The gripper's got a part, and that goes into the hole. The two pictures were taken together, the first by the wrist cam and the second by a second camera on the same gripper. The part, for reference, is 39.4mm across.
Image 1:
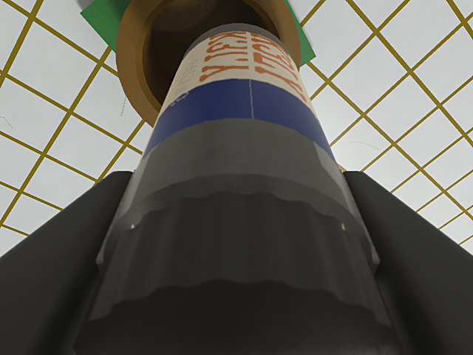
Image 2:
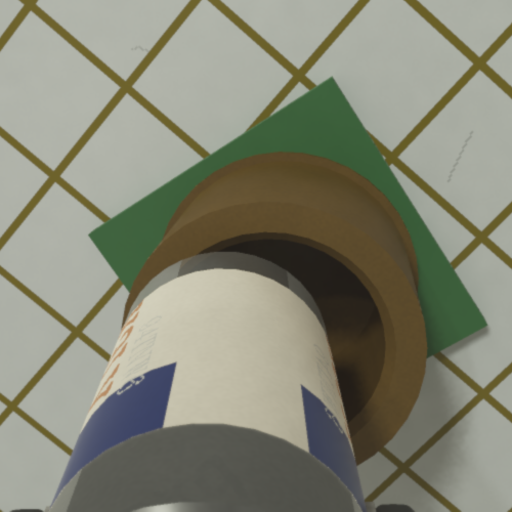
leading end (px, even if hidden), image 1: (237, 84)
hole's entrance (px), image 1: (211, 68)
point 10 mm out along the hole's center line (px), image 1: (212, 78)
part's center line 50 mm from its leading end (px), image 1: (237, 170)
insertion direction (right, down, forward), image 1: [-0.11, -0.59, 0.80]
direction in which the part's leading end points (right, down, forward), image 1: [0.00, -0.59, 0.81]
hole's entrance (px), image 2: (271, 350)
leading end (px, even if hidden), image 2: (225, 344)
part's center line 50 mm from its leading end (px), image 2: (212, 500)
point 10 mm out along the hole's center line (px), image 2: (267, 372)
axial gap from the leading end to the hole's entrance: 6.3 mm
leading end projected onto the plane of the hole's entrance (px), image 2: (230, 331)
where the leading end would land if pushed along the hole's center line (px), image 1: (235, 78)
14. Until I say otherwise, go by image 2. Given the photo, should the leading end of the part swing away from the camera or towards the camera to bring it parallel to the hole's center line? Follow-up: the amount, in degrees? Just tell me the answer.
towards, 2°
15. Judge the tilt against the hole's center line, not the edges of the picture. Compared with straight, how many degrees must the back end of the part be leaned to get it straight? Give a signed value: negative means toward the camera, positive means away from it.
+2°
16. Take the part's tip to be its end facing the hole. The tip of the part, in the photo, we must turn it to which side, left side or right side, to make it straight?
right
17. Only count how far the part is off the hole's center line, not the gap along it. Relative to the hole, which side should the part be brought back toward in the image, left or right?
Right
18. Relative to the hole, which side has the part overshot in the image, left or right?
Left
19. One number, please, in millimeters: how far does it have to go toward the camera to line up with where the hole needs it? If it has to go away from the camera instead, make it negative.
-1.5 mm
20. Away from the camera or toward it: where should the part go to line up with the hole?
Away from it
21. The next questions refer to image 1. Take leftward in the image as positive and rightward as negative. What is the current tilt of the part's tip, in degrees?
-6°
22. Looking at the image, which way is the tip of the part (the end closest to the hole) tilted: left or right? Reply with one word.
right
